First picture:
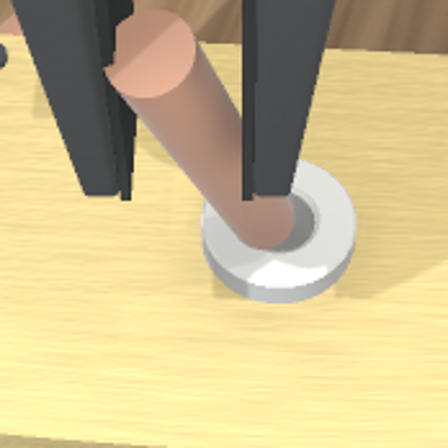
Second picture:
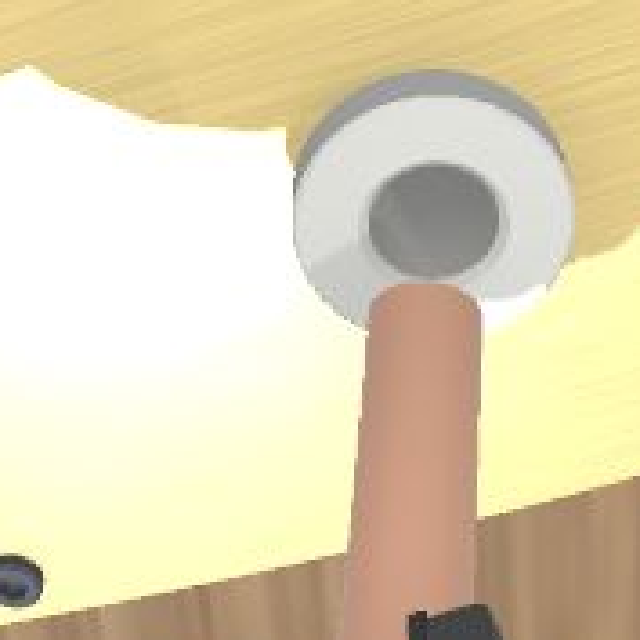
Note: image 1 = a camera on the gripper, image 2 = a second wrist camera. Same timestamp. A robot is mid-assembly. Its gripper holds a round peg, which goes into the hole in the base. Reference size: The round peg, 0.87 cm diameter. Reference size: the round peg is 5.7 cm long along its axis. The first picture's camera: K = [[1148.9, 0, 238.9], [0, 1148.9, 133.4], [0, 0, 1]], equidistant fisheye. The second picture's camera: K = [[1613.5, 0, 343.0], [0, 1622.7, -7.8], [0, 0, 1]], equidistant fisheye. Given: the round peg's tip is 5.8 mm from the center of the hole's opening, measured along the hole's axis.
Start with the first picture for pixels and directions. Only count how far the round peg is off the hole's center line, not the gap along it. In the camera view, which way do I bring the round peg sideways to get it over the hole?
To the right
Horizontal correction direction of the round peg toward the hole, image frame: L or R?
R
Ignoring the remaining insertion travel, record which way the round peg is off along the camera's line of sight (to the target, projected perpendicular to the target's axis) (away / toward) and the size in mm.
Toward, 3.9 mm
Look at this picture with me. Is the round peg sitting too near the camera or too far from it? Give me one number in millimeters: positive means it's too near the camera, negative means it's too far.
+3.9 mm
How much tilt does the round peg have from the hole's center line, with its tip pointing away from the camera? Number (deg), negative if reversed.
18
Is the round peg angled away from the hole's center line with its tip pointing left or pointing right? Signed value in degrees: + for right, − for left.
11
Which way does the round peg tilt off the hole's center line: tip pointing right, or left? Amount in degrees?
right, 11°
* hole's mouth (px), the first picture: (279, 218)
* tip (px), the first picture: (263, 218)
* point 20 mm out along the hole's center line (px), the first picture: (283, 133)
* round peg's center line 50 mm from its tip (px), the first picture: (168, 81)
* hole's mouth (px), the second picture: (434, 228)
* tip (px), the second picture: (425, 316)
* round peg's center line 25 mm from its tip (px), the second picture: (407, 614)
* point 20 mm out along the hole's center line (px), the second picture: (450, 377)
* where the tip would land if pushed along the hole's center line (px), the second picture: (421, 276)
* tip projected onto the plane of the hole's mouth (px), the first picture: (262, 240)
